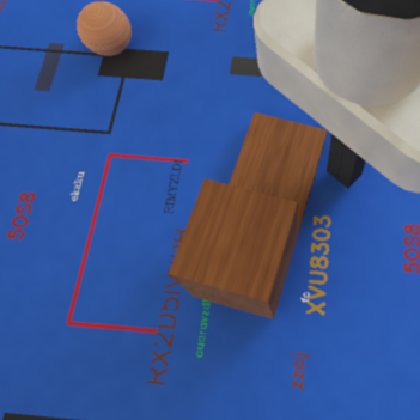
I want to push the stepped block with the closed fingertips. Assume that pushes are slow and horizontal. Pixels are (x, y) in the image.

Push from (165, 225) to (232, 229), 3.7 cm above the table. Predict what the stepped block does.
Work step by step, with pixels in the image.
In the image, it goes mostly right.
The center of mass is at (249, 234). Projected to the push's height, it's at (248, 230).
The push's line passes through the center of mass.
Pushing right, through the center of mass, slides it with almost no turn.
Answer: It slides along with almost no turn.
